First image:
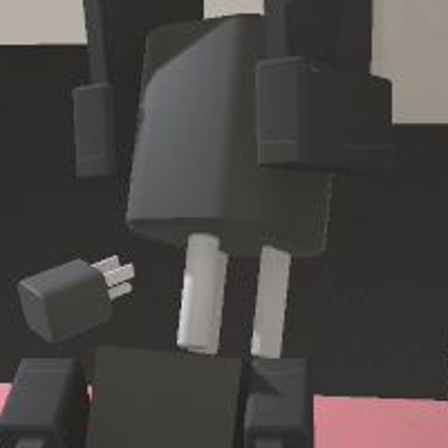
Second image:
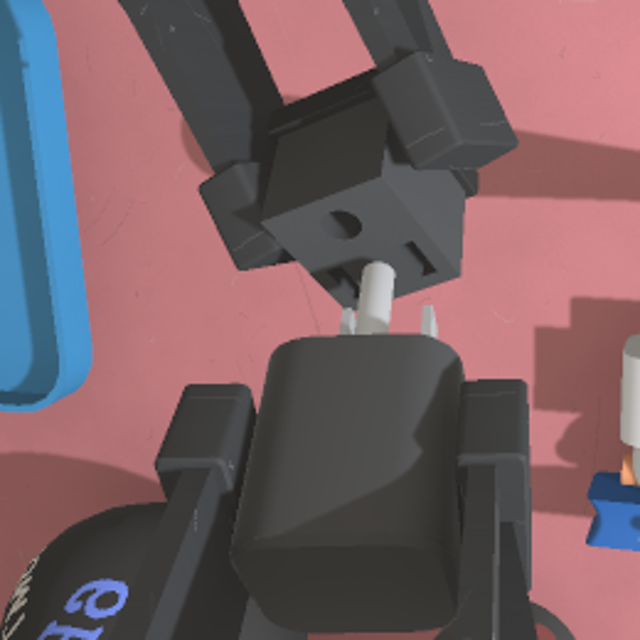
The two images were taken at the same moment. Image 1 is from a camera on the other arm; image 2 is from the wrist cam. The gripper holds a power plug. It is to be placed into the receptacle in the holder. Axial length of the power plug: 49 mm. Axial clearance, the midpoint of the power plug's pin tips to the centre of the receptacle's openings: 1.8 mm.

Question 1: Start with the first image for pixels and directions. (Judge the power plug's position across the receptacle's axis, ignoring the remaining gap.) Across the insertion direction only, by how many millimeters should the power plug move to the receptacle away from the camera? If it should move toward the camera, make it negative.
-8 mm
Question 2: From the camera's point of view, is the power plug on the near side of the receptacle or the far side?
The far side.
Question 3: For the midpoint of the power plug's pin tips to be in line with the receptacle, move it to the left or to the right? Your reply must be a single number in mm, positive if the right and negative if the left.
-4
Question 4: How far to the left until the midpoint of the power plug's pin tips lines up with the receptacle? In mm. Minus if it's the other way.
+4
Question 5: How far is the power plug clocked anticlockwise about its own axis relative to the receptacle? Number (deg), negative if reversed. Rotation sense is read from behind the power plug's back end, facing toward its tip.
-22
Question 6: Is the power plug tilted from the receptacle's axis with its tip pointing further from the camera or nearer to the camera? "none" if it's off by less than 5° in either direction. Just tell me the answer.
none
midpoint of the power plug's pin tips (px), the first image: (214, 352)
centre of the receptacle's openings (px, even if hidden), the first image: (190, 358)
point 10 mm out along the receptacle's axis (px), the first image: (198, 292)
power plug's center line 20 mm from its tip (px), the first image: (228, 228)
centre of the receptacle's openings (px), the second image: (363, 250)
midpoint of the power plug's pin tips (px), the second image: (385, 296)
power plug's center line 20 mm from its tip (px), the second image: (373, 401)
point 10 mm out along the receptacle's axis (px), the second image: (356, 301)
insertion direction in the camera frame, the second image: [0.01, -0.79, 0.62]
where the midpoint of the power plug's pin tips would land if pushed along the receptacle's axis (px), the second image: (386, 288)
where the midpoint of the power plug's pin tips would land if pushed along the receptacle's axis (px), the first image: (213, 363)
